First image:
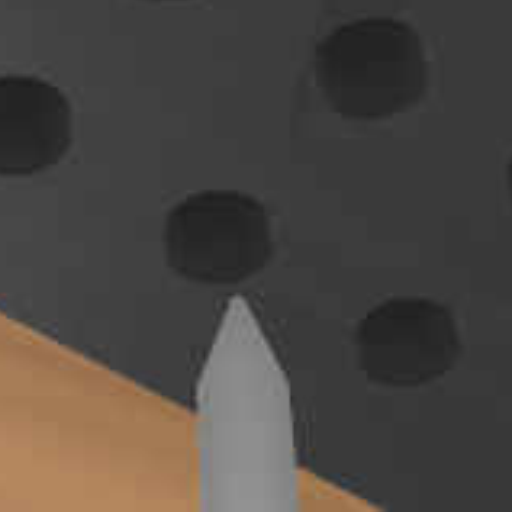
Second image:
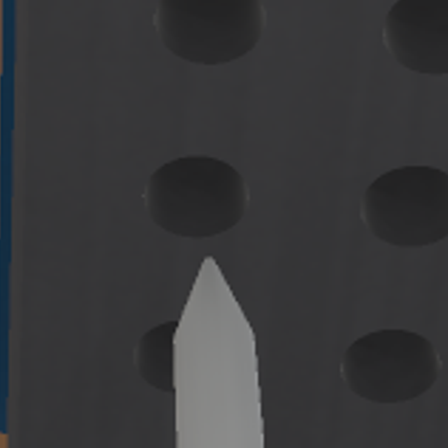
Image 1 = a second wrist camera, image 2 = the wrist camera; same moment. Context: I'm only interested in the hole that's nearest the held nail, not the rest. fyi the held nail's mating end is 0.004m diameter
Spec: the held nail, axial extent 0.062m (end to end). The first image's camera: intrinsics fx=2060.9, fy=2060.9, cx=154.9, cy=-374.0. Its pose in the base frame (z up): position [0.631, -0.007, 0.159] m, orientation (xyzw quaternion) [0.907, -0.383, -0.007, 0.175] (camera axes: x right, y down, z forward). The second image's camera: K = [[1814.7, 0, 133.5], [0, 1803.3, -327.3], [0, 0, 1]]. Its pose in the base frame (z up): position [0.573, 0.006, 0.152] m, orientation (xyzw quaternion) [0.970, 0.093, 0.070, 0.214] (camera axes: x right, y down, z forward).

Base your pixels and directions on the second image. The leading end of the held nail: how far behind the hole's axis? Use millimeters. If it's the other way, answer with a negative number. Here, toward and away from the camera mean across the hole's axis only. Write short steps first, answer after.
The second image: tip at (208, 262), hole at (196, 197)
The first image: tip at (237, 301), hole at (217, 238)
Let g be the gap along the axis, d the offset away from the second image's camera, and s the offset to the right in the second image
s ≈ 0.6 mm
In the second image it looks 3.3 mm out along the axis: 0.66 g + 0.75 d = 3.3
In the first image it looks 0.5 mm across the axis (right is positive): 0.79 d + 0.61 s = 0.5
Solving: g = 4.8 mm, d = 0.2 mm
Final answer: +0.2
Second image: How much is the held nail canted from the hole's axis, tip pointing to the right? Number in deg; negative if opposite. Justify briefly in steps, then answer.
Tip at (208, 262)
10 mm back along its center line: (217, 401)
If it were straight, that would be at (214, 413)
The difference has a component of 3.7 px to the right
At about 21.14 px/mm, that's 3.7 / 21.14 = 0.2 mm
Its back end leans asin(0.2 / 10) = 1° that way, so its tip points to the left
Final answer: -1
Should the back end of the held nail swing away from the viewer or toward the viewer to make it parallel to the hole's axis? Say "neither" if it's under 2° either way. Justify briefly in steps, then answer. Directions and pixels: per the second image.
Tip at (208, 262)
10 mm back along its center line: (217, 401)
If it were straight, that would be at (214, 413)
The difference has a component of 11.7 px toward the viewer
At about 15.35 px/mm, that's 11.7 / 15.35 = 0.8 mm
Its back end leans asin(0.8 / 10) = 5° that way, so its tip points away from the viewer
Final answer: Away
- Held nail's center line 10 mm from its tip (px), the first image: (246, 460)
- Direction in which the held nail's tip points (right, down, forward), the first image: [0.00, -0.36, 0.93]
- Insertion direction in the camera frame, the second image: [0.01, -0.43, 0.90]
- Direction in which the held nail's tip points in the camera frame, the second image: [0.00, -0.36, 0.93]
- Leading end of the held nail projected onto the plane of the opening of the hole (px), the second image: (206, 200)
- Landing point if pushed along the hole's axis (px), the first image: (228, 232)
